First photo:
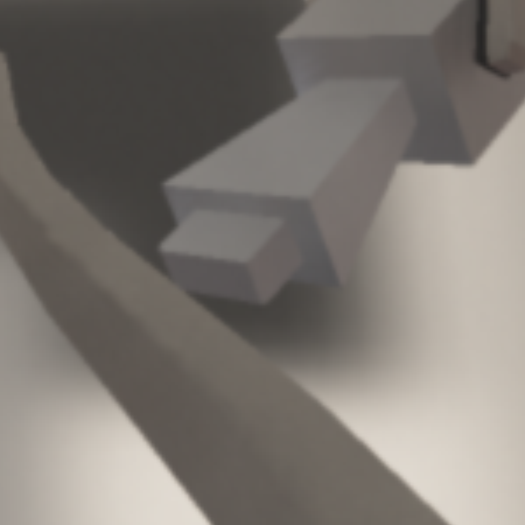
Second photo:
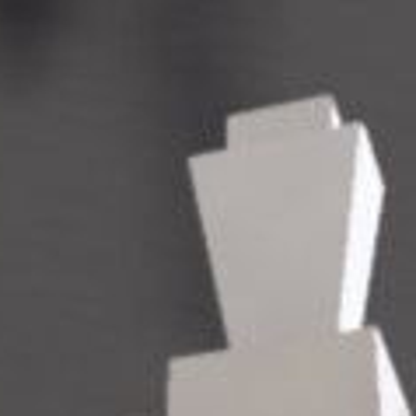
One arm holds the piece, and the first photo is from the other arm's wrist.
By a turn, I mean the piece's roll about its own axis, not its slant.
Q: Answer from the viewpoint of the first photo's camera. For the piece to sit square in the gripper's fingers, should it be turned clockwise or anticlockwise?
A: anticlockwise
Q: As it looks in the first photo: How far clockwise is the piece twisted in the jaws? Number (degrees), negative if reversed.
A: 17
